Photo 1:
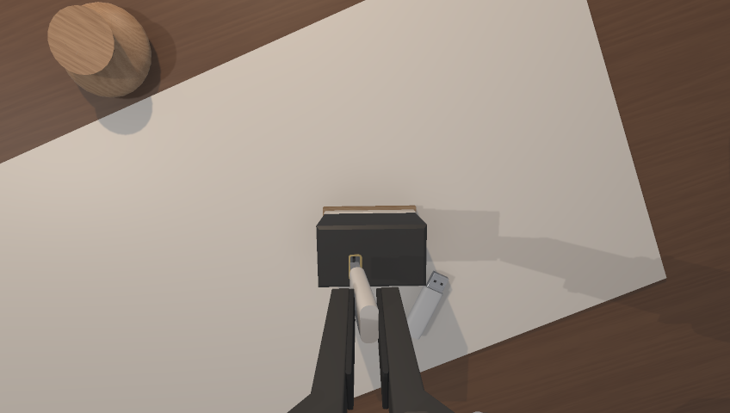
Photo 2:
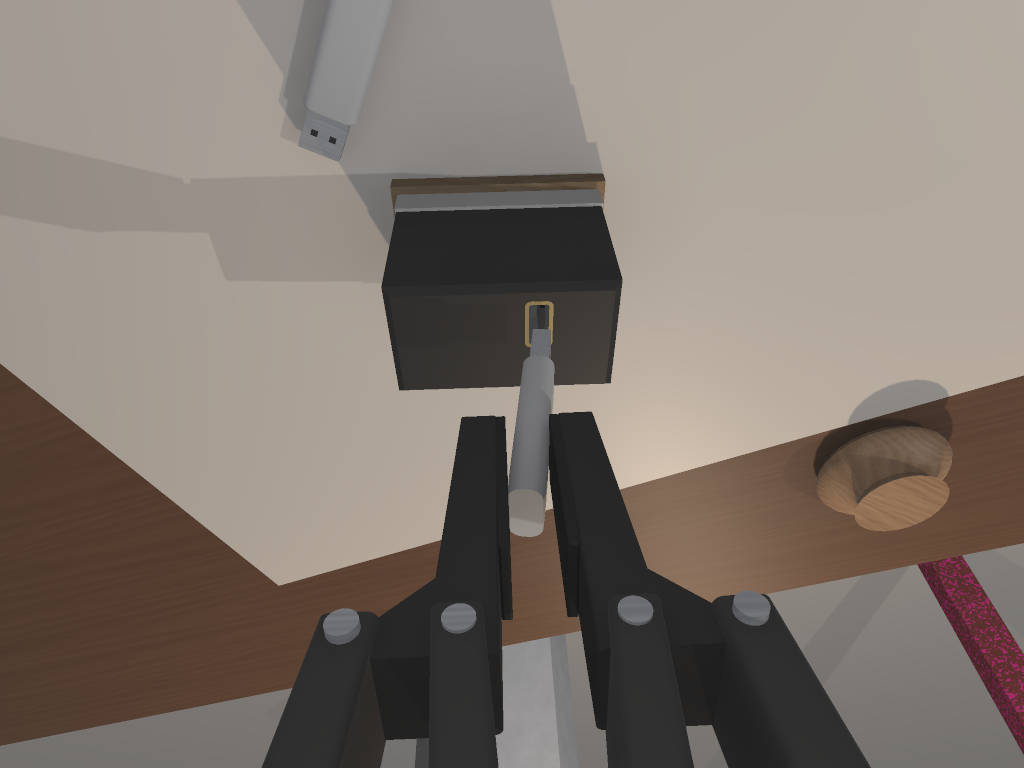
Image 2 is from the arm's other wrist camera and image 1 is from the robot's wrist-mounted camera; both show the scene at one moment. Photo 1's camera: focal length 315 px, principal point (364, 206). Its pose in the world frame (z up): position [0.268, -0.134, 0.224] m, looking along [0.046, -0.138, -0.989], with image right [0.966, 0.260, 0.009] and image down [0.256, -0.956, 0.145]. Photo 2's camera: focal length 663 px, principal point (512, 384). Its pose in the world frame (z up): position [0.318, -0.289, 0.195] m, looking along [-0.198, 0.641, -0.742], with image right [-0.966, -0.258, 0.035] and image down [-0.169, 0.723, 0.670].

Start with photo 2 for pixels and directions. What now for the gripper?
Tilt the grasped part's rear end 7° right, pivoting on its tip. Then guide it straight in.
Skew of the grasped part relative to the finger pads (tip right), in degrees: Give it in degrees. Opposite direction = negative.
7
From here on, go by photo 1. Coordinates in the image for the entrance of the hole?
(355, 267)
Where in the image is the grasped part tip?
(354, 273)
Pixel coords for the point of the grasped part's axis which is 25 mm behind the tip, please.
(360, 293)
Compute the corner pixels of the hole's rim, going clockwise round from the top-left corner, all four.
(350, 256), (359, 256), (360, 278), (350, 278)
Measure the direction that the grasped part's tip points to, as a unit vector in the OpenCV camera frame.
[-0.14, -0.15, 0.98]
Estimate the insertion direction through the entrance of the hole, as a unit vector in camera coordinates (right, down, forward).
[-0.01, -0.14, 0.99]
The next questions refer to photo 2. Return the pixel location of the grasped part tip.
(541, 347)
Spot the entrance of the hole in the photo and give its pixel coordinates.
(538, 324)
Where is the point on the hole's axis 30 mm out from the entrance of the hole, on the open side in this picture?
(547, 404)
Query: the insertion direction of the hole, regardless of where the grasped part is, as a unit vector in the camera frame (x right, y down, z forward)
[-0.03, -0.67, 0.74]
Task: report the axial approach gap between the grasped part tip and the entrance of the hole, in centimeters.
0.93
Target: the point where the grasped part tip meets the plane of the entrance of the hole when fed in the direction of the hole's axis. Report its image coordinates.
(539, 325)
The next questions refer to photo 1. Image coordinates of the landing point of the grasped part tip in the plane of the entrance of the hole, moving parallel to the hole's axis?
(355, 267)
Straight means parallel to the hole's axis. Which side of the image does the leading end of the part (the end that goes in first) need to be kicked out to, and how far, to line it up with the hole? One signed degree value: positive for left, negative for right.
-7°
